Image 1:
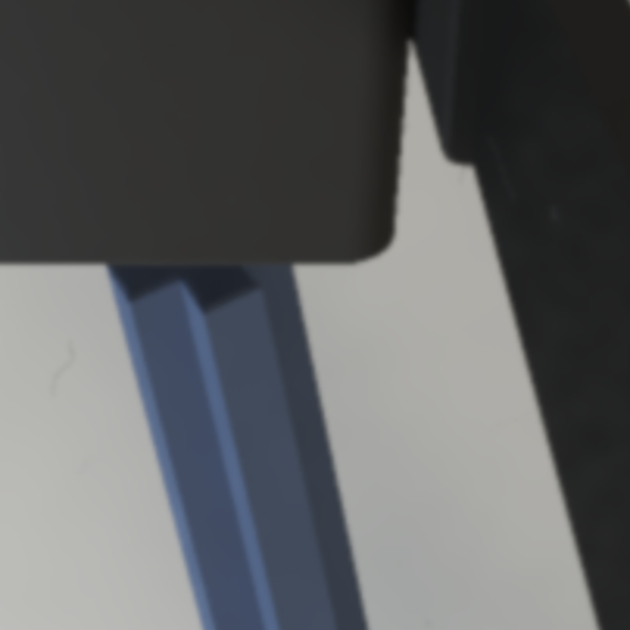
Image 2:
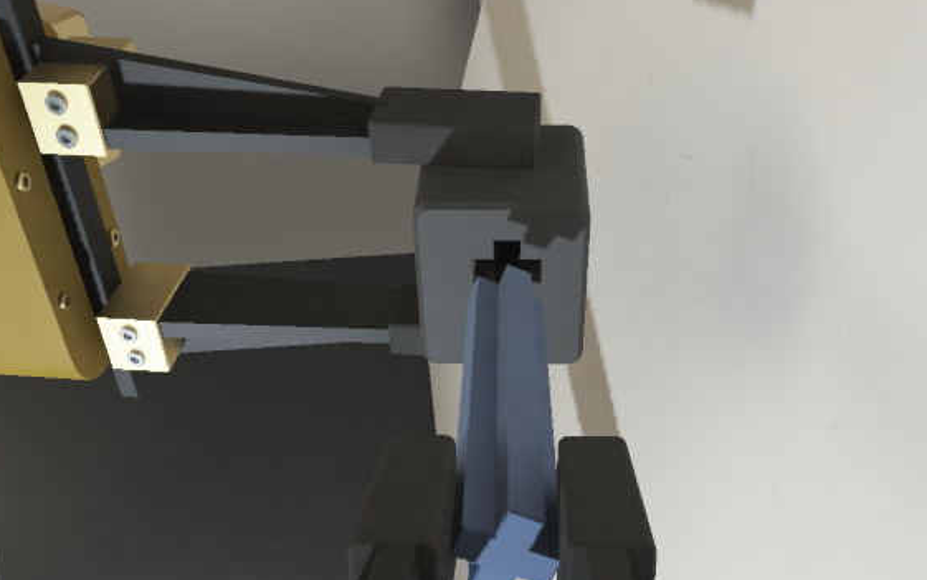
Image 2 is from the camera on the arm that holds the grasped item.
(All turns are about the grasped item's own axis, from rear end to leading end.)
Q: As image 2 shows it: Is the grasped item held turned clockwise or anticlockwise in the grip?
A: Clockwise
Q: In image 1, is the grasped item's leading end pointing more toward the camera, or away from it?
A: Toward
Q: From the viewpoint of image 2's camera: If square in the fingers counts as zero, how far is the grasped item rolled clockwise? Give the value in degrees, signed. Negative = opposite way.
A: 22
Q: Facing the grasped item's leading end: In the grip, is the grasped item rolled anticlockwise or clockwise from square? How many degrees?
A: 22° anticlockwise
